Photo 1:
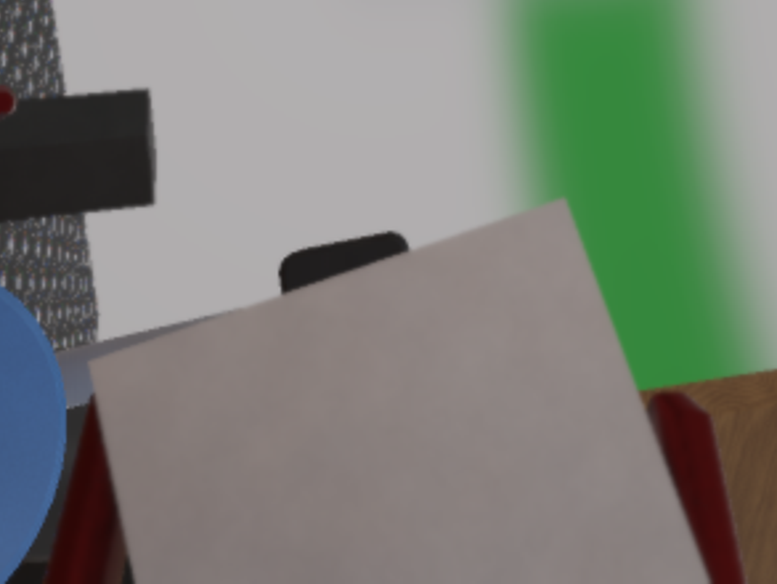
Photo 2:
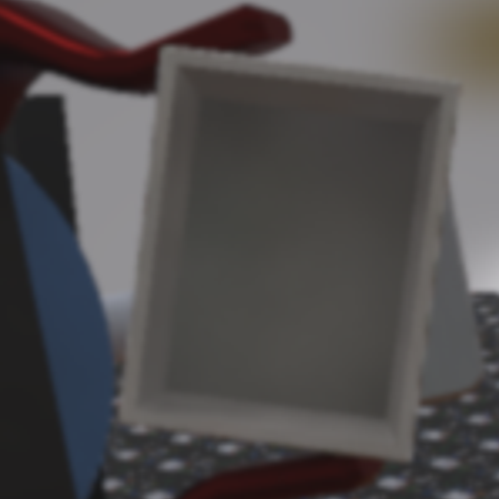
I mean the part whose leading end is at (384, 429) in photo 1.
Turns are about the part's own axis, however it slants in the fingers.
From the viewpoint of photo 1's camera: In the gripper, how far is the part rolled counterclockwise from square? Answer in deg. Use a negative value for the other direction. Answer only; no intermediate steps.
19
